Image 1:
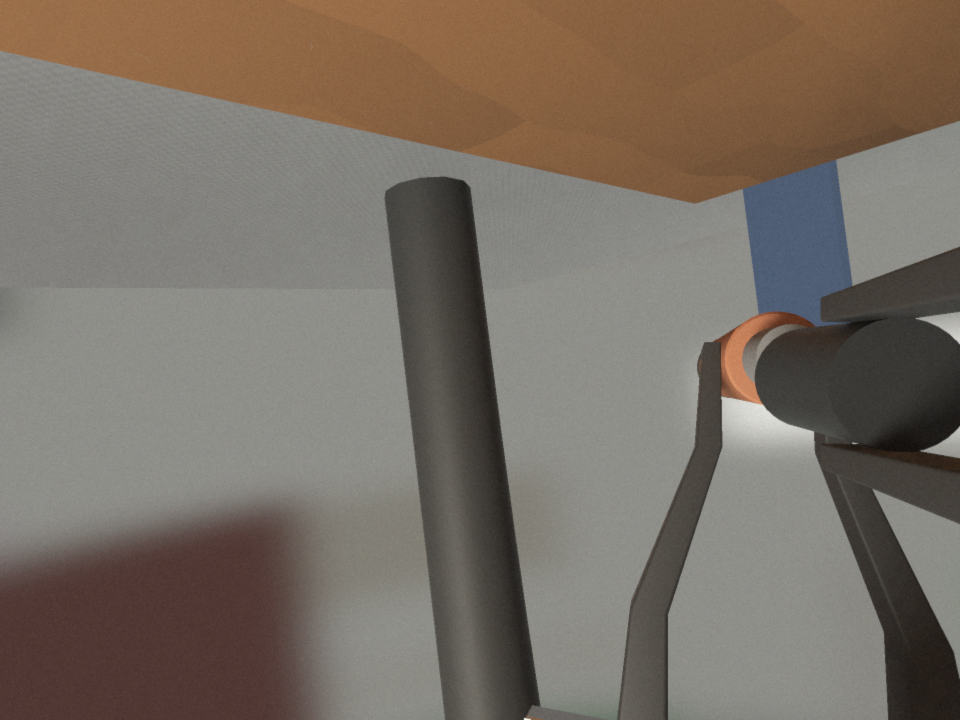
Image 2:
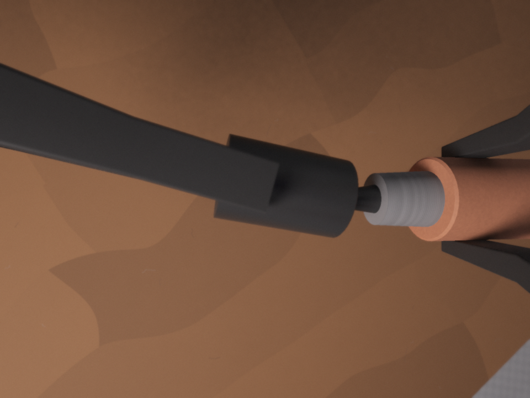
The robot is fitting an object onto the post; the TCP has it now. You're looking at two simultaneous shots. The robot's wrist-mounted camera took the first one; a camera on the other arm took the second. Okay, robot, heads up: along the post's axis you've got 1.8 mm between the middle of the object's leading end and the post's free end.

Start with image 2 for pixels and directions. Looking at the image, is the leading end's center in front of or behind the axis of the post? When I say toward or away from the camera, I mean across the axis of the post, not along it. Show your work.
Image 2: leading end at x=338, y=199, post at x=338, y=198
Image 1: leading end at x=806, y=377, post at x=803, y=354
Let g be the gap along the axis, d the offset away from image 2's camera, and s the offset downward in image 2
s ≈ 0.0 mm
In image 2 it looks -0.1 mm out along the axis: 0.92 g + 0.38 d = -0.1
In image 1 it looks 4.5 mm across the axis (down is positive): -0.98 d - 0.2 s = 4.5
Solving: g = 1.8 mm, d = -4.6 mm
Answer: in front
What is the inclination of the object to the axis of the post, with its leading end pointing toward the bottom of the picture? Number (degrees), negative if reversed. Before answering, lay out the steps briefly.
Leading end at x=338, y=199
10 mm back along its center line: x=300, y=191
If it were straight, that would be at x=299, y=199
The difference has a component of 7.6 px toward the top of the picture
At about 4.18 px/mm, that's 7.6 / 4.18 = 1.8 mm
Its back end leans asin(1.8 / 10) = 10° that way, so its leading end points toward the bottom of the picture
Answer: 10
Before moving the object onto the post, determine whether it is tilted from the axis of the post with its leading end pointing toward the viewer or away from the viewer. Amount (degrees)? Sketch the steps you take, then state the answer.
Leading end at x=338, y=199
10 mm back along its center line: x=300, y=191
If it were straight, that would be at x=299, y=199
The difference has a component of 0.4 px toward the viewer
At about 1.14 px/mm, that's 0.4 / 1.14 = 0.4 mm
Its back end leans asin(0.4 / 10) = 2° that way, so its leading end points away from the viewer
Answer: away, 2 degrees
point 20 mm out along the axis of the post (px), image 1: x=835, y=348
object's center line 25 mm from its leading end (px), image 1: x=883, y=383
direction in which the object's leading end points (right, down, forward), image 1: [0.12, 0.00, 0.99]
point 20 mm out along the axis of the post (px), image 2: x=262, y=198
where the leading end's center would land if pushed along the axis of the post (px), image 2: x=345, y=199
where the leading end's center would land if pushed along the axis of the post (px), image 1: x=803, y=377
